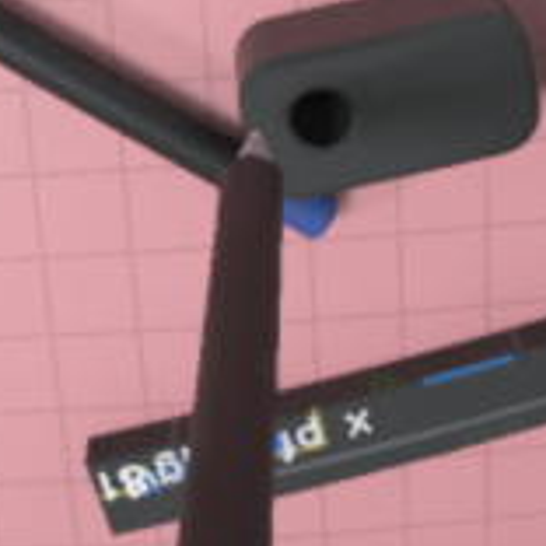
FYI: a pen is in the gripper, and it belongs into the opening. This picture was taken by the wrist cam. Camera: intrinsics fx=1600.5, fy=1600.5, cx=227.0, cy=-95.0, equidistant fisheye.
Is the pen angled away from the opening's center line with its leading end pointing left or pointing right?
right
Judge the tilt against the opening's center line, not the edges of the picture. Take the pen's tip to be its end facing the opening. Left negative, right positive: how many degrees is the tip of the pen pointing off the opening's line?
4°
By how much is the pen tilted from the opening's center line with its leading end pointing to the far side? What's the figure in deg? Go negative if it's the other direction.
-2
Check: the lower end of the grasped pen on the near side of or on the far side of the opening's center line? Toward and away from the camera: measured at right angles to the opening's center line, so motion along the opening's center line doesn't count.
near side
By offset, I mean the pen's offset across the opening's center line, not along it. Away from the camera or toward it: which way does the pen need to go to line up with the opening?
away
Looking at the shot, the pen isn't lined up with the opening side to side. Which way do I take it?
Right
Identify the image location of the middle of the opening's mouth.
(321, 120)
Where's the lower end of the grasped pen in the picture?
(256, 133)
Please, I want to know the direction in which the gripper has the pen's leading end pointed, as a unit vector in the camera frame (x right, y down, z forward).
[0.05, -0.25, 0.97]
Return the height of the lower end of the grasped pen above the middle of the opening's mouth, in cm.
0.81
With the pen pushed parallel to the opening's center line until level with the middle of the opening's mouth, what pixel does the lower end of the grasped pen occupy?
(254, 116)
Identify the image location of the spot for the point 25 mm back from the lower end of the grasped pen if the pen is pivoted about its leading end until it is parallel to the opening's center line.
(262, 190)
